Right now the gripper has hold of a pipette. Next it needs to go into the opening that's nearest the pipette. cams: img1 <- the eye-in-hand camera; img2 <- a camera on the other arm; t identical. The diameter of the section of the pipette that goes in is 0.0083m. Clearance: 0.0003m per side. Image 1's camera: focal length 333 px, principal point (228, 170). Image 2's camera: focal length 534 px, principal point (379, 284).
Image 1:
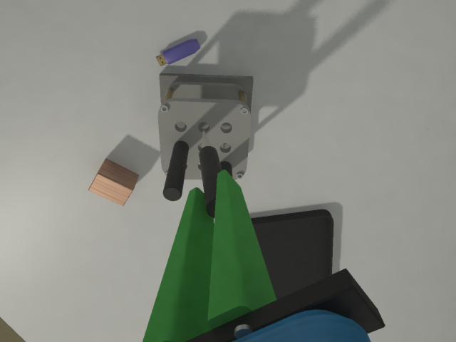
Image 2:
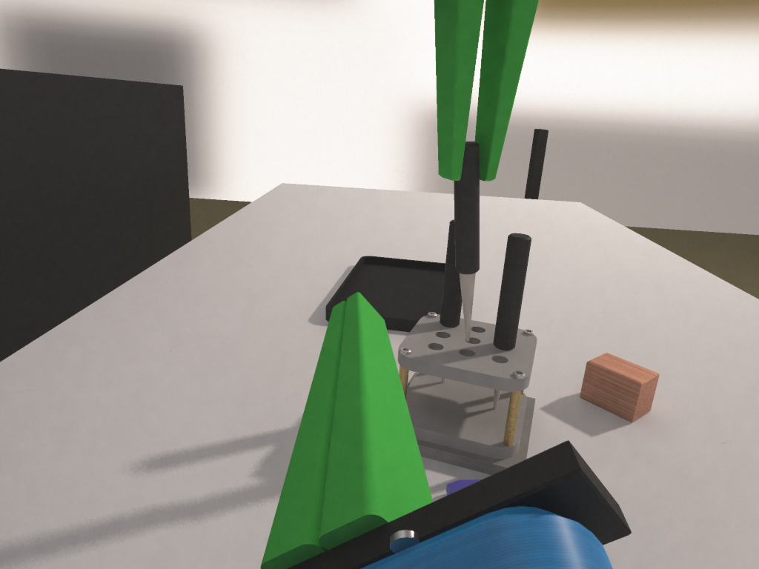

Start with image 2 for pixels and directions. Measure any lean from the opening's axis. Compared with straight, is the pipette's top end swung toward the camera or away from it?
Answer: The top end is swung toward the camera.

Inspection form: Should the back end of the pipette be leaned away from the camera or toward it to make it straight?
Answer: The back end should be leaned 3.7° away from the camera.

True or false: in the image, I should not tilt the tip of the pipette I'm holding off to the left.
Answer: False

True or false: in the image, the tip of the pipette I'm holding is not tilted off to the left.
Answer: True
